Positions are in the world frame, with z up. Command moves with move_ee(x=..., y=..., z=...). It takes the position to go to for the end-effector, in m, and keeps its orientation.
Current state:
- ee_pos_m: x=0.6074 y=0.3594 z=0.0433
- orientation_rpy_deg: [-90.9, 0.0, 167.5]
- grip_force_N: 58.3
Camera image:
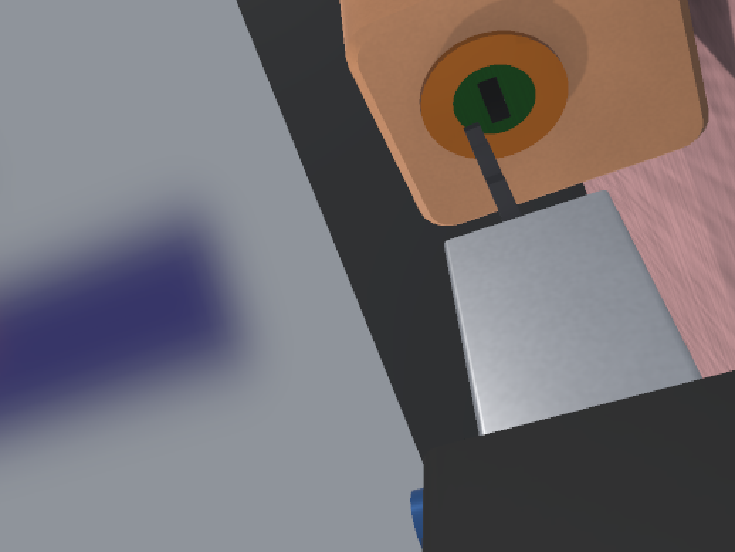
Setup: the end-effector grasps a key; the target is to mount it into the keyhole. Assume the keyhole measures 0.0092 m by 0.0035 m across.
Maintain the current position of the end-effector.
move_ee(x=0.6074, y=0.3594, z=0.0433)

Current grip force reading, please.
58.3 N
